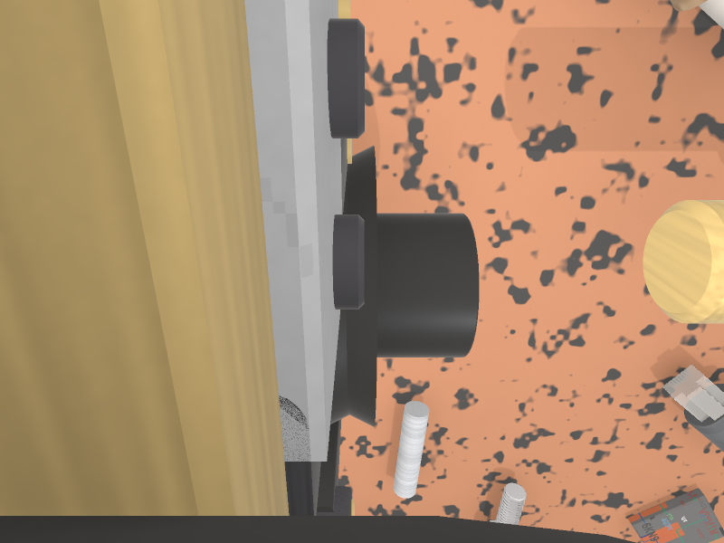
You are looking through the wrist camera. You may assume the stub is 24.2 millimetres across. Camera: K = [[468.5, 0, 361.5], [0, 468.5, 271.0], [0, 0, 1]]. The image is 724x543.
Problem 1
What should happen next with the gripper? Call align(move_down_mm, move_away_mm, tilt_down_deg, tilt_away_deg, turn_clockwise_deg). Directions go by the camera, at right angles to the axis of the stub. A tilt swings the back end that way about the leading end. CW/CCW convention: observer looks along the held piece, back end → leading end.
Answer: align(-4.6, -2.0, 0, 0, 0)

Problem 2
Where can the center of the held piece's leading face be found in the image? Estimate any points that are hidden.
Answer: [461, 284]

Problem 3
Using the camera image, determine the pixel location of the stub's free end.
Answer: [673, 261]

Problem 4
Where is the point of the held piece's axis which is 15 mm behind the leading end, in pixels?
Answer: [387, 284]

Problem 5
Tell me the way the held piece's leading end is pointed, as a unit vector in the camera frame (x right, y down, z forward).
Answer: [1.00, 0.00, 0.00]

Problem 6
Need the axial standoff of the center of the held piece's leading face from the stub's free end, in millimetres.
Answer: 41.4 mm

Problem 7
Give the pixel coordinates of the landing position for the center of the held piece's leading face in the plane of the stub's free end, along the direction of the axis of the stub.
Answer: [667, 284]
